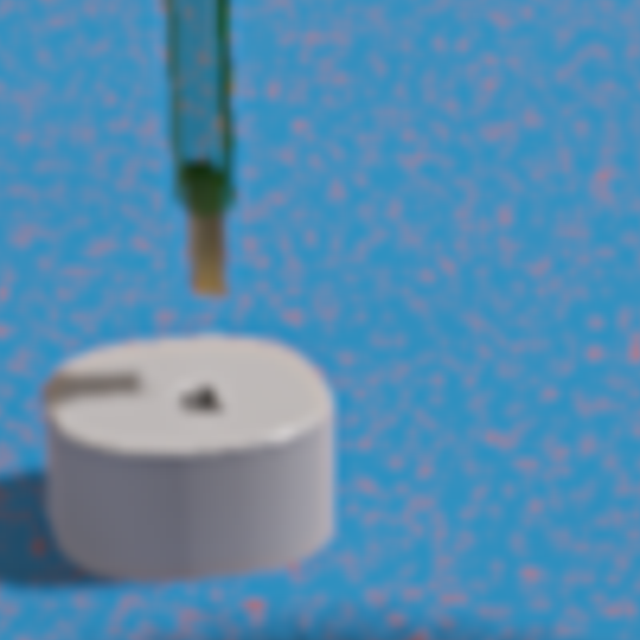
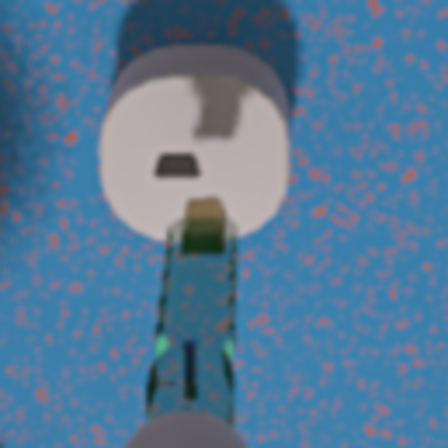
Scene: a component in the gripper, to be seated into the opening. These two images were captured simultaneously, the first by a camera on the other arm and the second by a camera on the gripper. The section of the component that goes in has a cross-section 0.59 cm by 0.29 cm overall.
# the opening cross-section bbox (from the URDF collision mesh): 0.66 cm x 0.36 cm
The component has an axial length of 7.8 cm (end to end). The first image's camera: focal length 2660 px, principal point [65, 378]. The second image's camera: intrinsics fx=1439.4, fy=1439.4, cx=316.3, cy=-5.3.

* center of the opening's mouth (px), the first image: [197, 399]
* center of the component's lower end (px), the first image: [207, 289]
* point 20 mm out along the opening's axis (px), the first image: [189, 189]
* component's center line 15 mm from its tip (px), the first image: [201, 131]
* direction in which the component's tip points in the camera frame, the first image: [0.06, 0.93, 0.37]
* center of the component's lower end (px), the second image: [205, 206]
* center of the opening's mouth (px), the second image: [177, 165]
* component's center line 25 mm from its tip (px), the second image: [198, 297]
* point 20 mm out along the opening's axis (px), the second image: [168, 229]
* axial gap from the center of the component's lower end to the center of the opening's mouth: 9 mm
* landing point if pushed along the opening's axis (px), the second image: [207, 179]
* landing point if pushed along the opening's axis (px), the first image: [211, 380]
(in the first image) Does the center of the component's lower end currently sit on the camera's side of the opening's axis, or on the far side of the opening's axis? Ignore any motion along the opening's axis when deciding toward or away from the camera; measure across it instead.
far side
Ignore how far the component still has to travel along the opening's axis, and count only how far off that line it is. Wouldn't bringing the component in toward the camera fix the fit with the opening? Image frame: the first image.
Yes
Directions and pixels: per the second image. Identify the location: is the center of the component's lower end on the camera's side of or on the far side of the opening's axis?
far side
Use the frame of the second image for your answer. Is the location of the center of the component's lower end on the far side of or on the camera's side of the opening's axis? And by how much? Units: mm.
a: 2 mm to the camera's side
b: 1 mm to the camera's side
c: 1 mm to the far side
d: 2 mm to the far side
d
